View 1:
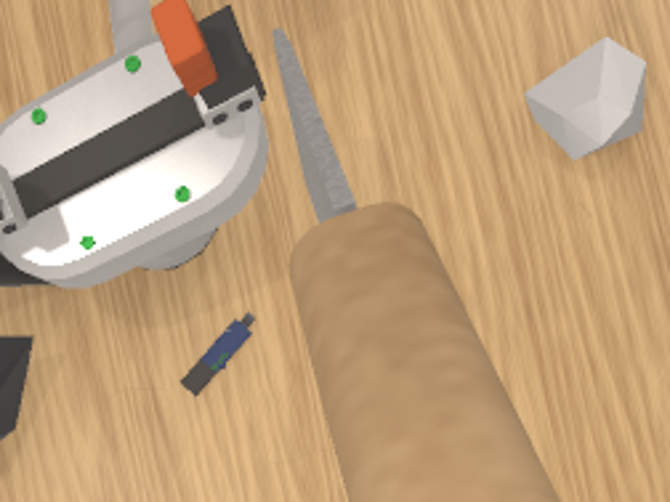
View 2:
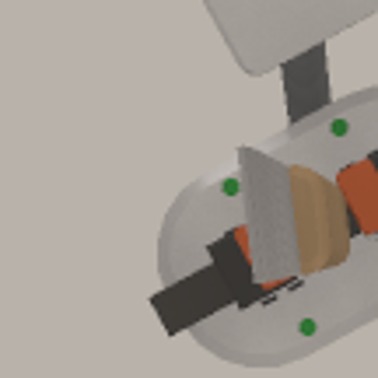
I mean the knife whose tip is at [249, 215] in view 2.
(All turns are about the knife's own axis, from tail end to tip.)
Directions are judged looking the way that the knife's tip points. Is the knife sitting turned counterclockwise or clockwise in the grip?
counterclockwise
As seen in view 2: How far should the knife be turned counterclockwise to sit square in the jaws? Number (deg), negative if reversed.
21.7
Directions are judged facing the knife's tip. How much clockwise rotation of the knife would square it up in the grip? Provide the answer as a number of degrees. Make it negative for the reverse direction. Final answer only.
-21.7
